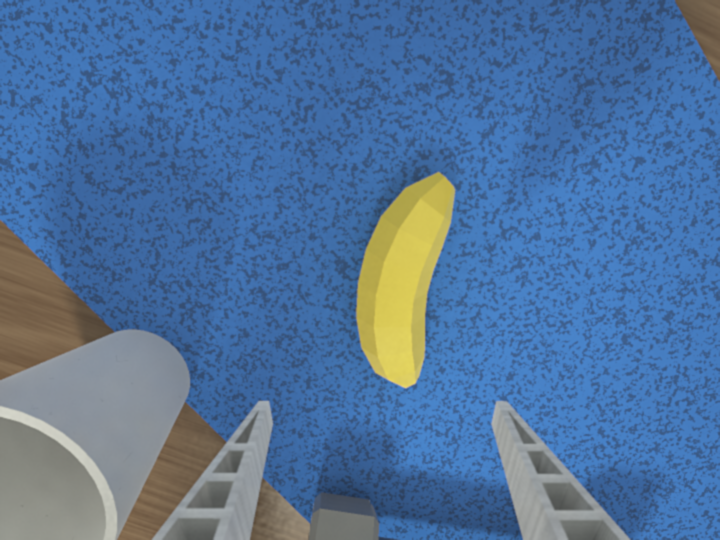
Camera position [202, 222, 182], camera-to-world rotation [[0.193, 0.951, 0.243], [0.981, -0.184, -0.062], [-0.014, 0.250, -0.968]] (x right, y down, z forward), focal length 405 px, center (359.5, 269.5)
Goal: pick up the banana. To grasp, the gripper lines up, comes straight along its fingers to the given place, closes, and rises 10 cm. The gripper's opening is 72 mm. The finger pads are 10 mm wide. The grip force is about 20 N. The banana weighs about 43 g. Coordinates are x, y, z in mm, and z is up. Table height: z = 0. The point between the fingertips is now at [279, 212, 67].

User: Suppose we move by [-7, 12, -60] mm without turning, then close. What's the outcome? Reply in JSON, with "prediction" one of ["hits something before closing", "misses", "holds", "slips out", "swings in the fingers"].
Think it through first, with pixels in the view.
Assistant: Open fingertips: [320, 317] and [477, 317]
Their height above the table: 6 mm
Way in: clear.
The fingers overlap it by 21 mm from their tips.
Width at the pads: 30 mm
Once gripped, the pads press on it head-on.
Weight: about 43 g
Center of mass: [400, 288]
The pads can hold that.
Answer: {"prediction": "holds"}
